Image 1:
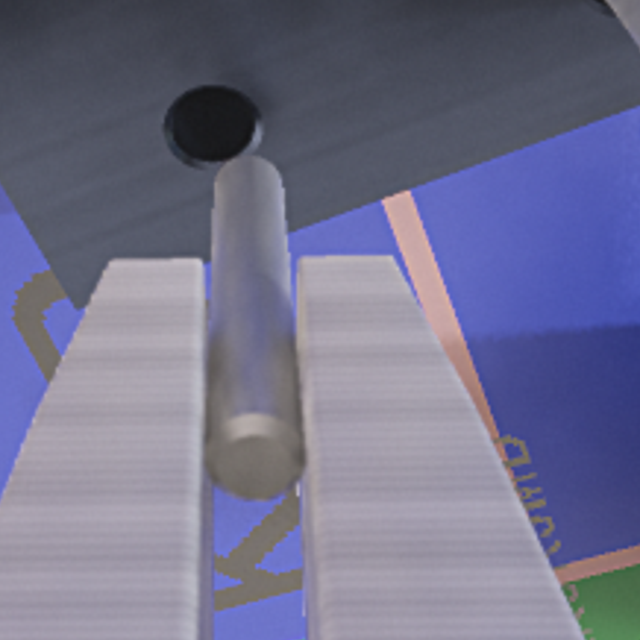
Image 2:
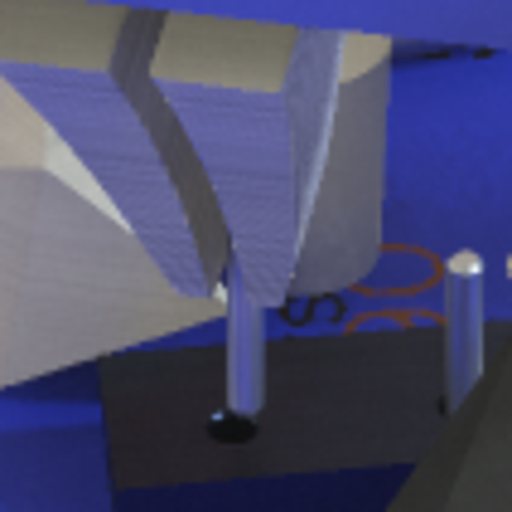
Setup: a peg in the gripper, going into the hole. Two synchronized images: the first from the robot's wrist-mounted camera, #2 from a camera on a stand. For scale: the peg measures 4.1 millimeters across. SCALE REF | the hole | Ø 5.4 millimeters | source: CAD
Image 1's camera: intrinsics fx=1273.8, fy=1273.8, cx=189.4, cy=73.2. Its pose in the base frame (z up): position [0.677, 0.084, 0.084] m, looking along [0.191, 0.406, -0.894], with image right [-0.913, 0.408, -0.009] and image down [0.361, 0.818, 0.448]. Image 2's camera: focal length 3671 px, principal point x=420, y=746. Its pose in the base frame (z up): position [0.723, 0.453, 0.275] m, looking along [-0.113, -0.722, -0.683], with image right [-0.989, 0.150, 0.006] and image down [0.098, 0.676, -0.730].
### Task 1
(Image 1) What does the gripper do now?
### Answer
Swing the peg's back end 9° away from the camera, pivoting on its tip. Move the peg 2 mm left and 2 mm towards the camera. Then slide it straight in.
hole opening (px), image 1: x=213, y=128
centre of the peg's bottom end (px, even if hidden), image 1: x=248, y=183
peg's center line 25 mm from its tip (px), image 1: x=254, y=414
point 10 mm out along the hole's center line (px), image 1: x=214, y=215
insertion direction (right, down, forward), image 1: [0.01, -0.45, 0.89]
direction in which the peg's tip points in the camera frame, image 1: [0.03, -0.31, 0.95]
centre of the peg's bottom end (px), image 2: x=245, y=408
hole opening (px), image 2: x=232, y=427
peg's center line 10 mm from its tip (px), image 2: x=245, y=329
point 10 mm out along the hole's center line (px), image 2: x=230, y=356
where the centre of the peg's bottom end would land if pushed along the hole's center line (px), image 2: x=246, y=438
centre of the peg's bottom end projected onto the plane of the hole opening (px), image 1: x=246, y=148

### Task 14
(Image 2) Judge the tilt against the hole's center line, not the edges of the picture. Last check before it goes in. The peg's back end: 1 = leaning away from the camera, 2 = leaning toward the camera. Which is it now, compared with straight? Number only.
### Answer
1

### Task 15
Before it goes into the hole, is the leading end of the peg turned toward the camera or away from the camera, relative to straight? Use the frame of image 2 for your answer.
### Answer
toward
